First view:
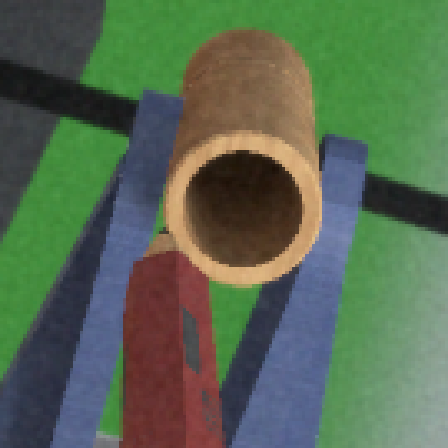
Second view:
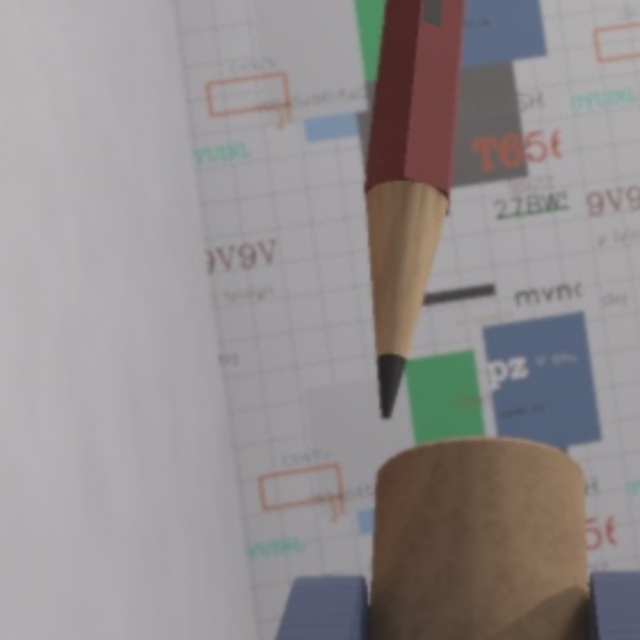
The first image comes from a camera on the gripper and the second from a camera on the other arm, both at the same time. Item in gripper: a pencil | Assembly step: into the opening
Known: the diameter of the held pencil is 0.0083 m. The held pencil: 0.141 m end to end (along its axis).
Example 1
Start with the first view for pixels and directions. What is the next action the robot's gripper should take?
Swing the pencil's tail end 2.9° left, pivoting on its leading end. Shift the pencil 8 mm right and 2 mm towards the camera. Then guide it straight in.
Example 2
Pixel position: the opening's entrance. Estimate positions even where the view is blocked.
(242, 209)
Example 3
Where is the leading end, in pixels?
(164, 231)
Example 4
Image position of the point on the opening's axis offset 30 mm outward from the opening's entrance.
(239, 299)
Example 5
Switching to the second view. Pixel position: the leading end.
(385, 417)
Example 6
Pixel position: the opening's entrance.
(480, 474)
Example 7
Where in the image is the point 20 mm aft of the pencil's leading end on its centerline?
(406, 200)
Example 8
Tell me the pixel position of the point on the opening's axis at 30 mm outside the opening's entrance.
(482, 154)
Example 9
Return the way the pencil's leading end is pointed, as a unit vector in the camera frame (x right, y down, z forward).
[-0.02, 0.80, -0.59]
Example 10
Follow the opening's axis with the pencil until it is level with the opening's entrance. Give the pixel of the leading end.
(383, 460)
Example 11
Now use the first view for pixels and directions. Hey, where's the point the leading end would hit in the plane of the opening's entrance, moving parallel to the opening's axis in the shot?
(165, 222)
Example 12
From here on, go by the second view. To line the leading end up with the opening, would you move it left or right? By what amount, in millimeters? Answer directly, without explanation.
8 mm right
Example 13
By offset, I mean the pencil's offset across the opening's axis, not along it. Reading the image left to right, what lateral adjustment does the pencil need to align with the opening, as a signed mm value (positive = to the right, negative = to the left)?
+8 mm
